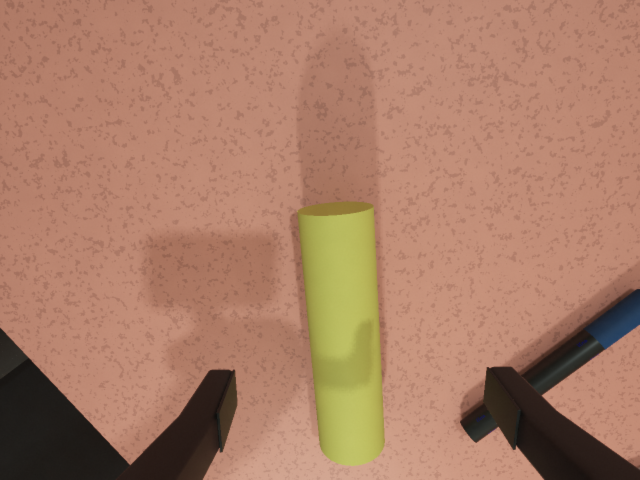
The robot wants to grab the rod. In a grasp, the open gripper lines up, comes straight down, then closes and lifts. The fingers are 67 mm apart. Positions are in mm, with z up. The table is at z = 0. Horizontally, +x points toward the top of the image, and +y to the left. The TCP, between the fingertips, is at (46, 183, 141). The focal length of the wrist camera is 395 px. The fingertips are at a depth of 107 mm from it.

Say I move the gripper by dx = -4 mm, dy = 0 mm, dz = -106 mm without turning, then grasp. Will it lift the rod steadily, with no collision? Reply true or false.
false

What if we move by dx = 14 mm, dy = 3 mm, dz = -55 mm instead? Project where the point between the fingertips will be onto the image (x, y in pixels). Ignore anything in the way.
(341, 269)

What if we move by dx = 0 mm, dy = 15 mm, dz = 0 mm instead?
(306, 385)

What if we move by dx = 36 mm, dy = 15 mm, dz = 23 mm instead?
(300, 291)

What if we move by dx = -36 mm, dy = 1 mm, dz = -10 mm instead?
(351, 465)
